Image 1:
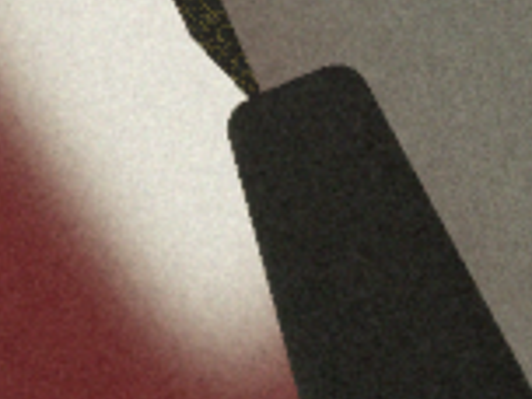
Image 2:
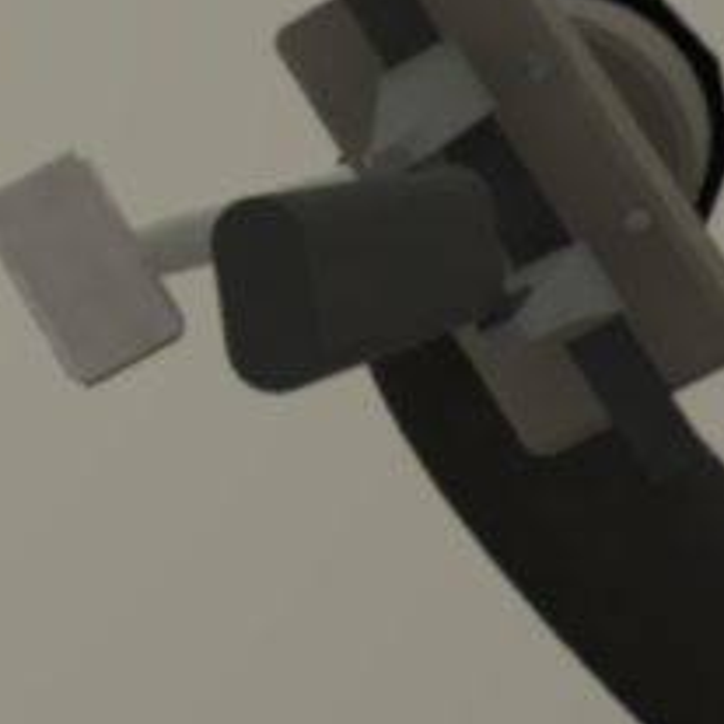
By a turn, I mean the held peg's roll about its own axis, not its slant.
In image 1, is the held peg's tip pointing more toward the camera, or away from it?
away
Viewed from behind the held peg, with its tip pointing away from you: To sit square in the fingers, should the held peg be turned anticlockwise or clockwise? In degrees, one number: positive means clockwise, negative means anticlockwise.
22
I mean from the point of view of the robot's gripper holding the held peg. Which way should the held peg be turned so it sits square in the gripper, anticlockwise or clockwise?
clockwise
